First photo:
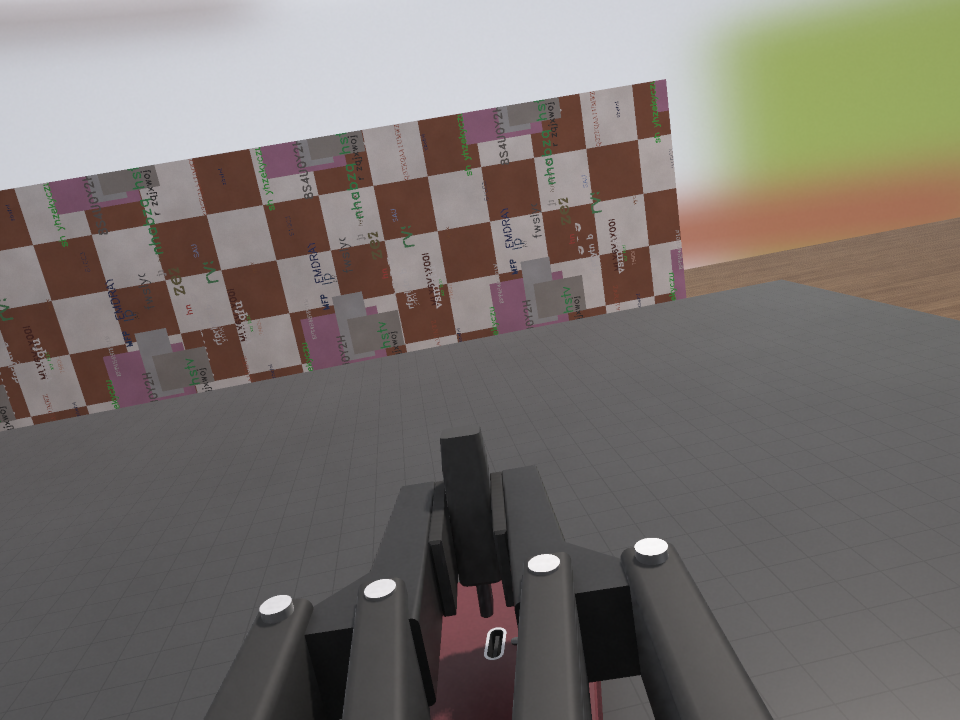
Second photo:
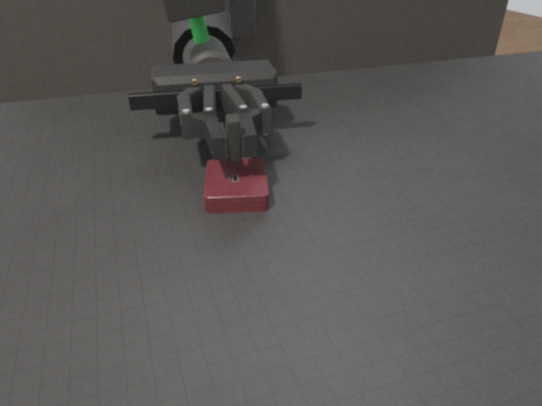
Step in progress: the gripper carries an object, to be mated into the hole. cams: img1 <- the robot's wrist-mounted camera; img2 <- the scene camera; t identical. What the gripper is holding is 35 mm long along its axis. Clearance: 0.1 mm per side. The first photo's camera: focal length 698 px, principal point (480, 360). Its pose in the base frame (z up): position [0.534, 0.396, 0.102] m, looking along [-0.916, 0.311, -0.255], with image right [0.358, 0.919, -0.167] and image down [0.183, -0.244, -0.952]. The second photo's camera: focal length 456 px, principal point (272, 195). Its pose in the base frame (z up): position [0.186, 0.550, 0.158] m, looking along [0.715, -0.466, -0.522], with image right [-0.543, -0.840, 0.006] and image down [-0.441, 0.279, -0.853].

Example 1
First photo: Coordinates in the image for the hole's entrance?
(495, 643)
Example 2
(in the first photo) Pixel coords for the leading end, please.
(487, 608)
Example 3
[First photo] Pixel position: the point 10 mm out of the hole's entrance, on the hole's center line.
(487, 599)
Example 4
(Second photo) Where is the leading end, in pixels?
(234, 165)
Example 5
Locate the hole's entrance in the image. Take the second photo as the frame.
(235, 178)
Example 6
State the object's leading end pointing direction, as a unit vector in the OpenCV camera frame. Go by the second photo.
[-0.02, 0.76, 0.65]
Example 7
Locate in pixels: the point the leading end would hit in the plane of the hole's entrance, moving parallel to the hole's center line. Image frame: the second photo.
(235, 177)
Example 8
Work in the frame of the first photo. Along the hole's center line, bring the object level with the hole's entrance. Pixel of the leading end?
(494, 647)
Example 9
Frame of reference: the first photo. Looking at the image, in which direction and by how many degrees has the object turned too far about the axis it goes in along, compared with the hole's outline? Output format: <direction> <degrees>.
counterclockwise 8
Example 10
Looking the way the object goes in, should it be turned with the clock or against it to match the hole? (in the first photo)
With it
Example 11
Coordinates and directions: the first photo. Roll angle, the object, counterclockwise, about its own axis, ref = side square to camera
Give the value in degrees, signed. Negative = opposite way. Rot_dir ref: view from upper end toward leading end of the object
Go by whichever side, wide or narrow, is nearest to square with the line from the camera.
-4
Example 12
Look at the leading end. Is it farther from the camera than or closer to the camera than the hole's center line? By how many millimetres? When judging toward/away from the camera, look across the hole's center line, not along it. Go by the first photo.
1.1 mm closer
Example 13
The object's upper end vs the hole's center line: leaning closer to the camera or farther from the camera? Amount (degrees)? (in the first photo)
9 degrees farther
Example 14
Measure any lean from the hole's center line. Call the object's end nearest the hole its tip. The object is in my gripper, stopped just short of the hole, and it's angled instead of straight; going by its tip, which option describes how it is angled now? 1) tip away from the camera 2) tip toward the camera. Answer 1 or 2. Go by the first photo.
2
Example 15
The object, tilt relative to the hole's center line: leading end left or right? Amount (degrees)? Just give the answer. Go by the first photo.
2 degrees left
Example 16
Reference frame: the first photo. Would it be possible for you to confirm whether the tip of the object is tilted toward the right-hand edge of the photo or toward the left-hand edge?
It is tilted toward the left-hand edge.
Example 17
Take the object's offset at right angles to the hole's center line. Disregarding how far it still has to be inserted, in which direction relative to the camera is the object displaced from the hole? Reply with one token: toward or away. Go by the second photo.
away
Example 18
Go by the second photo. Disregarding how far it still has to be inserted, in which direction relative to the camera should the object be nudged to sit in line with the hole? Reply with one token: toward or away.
toward
